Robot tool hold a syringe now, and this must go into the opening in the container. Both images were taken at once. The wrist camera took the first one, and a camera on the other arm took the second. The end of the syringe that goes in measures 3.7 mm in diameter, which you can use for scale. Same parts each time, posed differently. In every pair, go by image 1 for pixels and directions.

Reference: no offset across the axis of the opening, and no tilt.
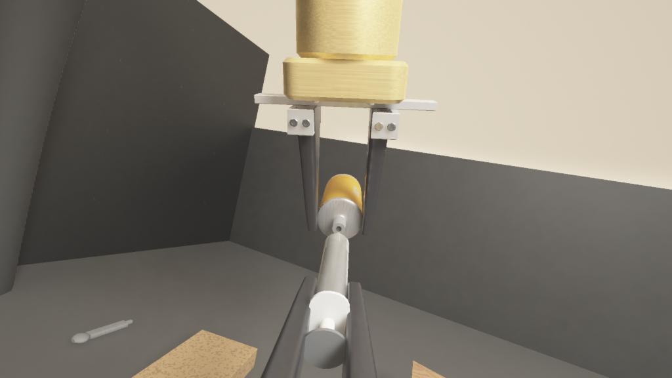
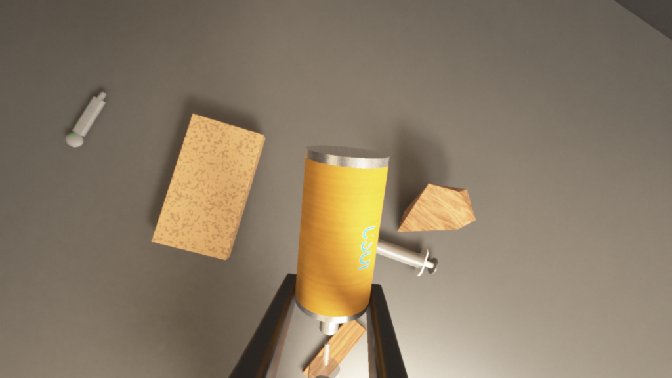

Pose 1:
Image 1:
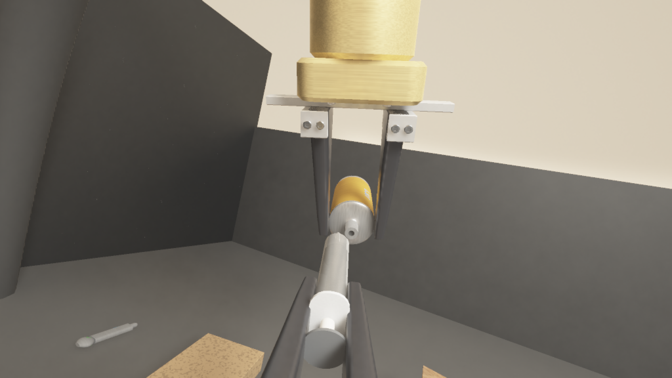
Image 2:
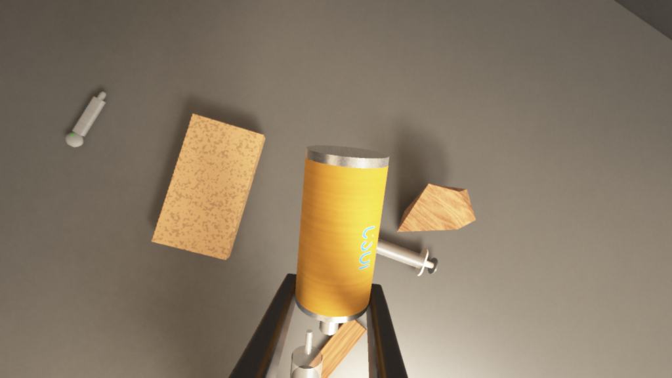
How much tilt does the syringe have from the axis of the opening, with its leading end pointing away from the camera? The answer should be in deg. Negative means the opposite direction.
0
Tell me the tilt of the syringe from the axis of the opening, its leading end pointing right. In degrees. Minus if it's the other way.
0
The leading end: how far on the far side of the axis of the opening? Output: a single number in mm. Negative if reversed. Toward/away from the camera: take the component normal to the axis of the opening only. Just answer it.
-0.1
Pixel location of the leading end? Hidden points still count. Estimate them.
(338, 234)
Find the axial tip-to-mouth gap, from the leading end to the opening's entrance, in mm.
2.9 mm
